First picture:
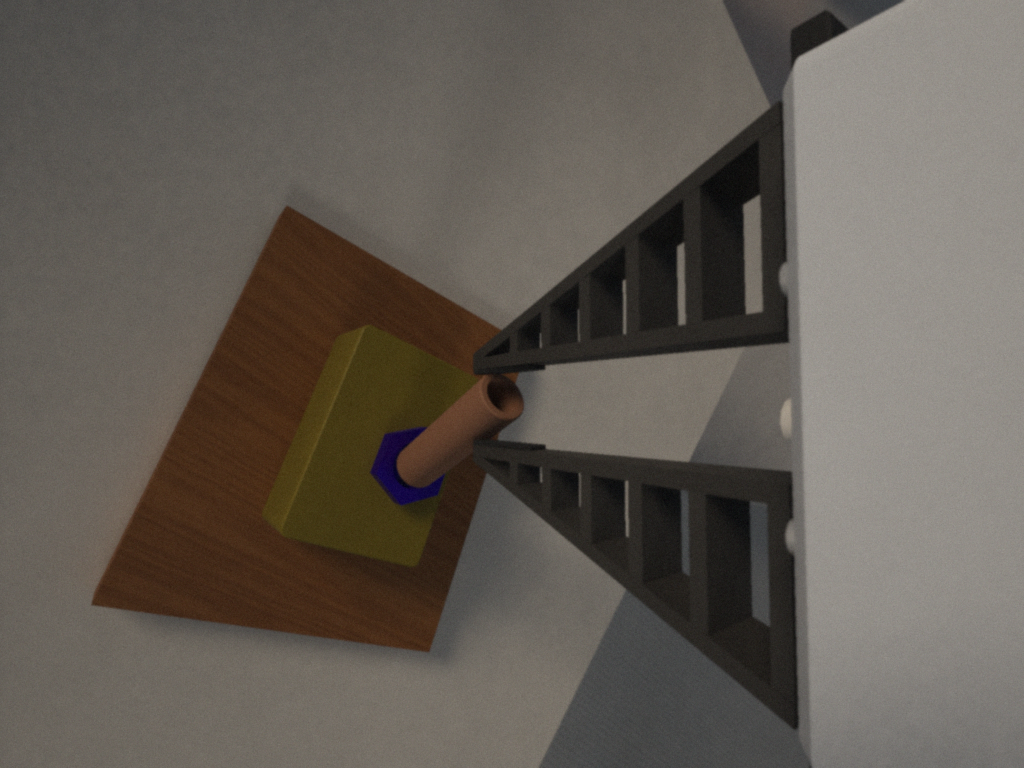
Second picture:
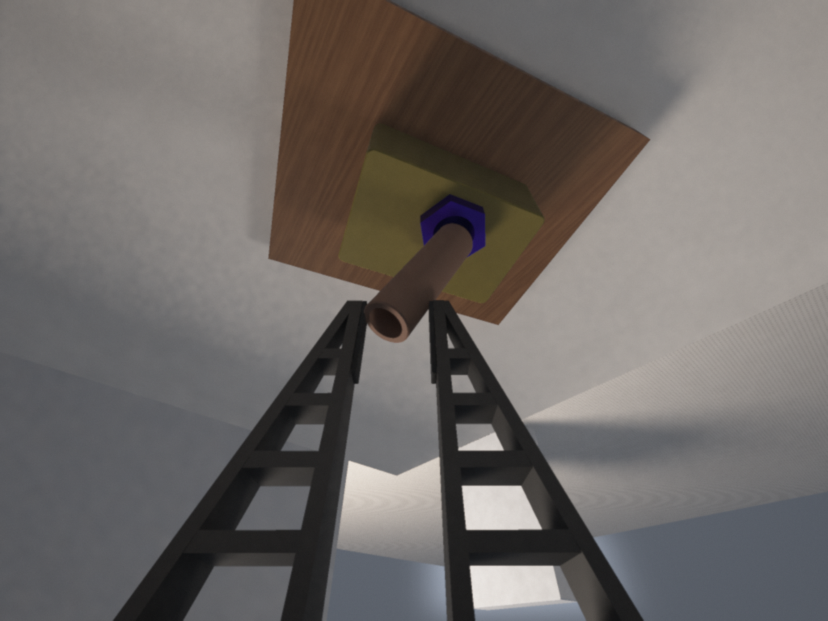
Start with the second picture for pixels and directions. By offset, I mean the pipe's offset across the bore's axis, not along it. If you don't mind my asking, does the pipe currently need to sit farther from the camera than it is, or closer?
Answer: closer
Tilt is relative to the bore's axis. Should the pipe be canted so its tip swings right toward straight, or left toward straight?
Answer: Left
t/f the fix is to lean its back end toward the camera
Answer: false
